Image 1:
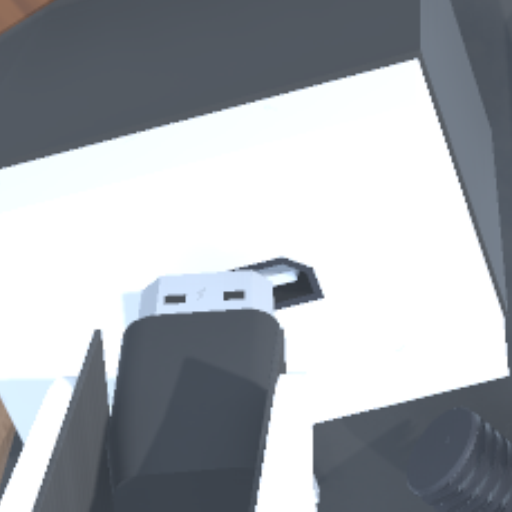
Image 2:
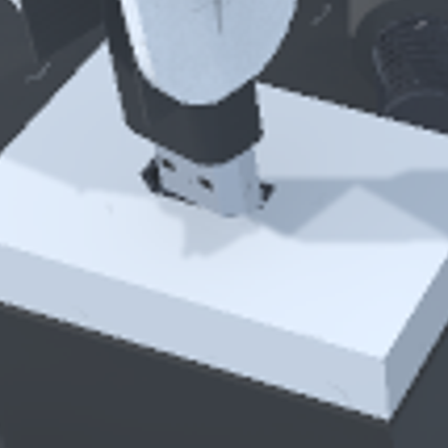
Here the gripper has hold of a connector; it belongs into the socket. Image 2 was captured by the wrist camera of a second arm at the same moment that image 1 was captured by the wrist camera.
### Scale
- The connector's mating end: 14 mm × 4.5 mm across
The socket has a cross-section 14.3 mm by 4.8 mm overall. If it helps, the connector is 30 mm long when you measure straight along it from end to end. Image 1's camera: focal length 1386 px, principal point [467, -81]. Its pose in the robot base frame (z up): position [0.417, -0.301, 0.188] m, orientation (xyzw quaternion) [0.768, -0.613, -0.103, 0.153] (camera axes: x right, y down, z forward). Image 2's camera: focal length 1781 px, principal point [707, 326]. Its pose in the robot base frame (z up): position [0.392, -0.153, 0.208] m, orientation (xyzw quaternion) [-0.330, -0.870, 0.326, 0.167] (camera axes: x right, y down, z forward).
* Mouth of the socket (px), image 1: [246, 291]
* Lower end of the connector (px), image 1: [207, 287]
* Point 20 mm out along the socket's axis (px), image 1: [222, 416]
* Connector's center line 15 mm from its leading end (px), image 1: [200, 386]
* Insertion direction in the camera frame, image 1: [-0.03, -0.36, 0.93]
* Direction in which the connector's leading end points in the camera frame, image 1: [-0.12, -0.42, 0.90]
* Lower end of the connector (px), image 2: [206, 193]
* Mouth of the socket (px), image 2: [203, 186]
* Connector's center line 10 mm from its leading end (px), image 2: [193, 124]
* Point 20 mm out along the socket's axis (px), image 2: [180, 55]
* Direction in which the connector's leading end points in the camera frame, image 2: [-0.03, 0.75, 0.66]
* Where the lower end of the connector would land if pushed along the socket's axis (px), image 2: [209, 212]
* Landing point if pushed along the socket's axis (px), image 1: [211, 271]
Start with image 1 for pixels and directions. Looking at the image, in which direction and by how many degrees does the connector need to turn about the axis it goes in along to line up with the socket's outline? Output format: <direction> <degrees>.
counterclockwise 16
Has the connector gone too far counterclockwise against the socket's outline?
No
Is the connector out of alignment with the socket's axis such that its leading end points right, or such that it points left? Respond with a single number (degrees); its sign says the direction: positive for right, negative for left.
-6
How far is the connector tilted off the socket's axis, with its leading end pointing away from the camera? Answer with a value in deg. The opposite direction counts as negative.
-2
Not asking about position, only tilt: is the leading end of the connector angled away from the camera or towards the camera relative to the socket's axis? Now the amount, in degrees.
2° towards
